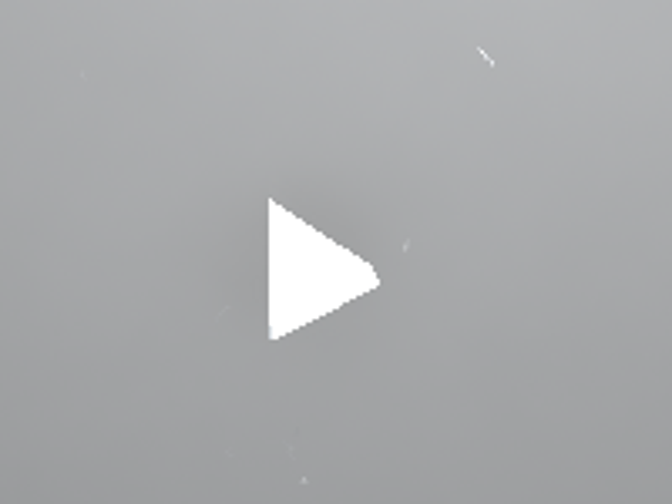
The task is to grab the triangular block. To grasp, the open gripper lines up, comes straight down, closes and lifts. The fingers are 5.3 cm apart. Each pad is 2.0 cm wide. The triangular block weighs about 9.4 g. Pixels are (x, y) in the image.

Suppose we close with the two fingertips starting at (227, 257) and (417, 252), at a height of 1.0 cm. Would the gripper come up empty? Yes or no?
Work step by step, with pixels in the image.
Way in: clear.
The fingers overlap it by 1.0 cm from their tips.
Width at the pads: 2.9 cm
Once gripped, the pads press on it head-on.
Weight: about 9.4 g
Center of mass: (304, 270), 0.4 cm horizontally from the middle of where it's gripped
The pads can hold that.
Answer: No
